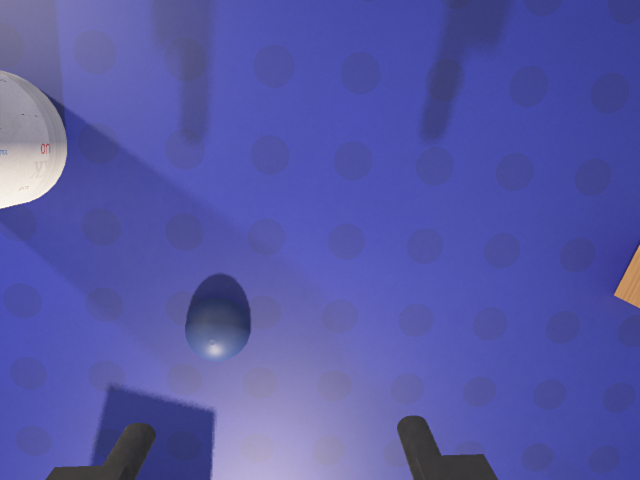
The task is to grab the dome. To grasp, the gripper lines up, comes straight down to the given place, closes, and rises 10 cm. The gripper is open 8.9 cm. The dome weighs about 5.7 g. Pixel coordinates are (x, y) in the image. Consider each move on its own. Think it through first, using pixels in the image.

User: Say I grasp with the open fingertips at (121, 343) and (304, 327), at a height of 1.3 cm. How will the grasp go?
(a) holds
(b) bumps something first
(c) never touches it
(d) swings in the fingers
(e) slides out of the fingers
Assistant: Way in: clear.
The fingers overlap it by 0.4 cm from their tips.
They meet a corner or a slope.
That's too steep for friction to hold.
Answer: e

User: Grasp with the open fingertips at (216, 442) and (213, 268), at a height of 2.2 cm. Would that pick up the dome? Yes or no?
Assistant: Way in: clear.
Between the pads: nothing. They close 0.6 cm short of it.
Answer: No
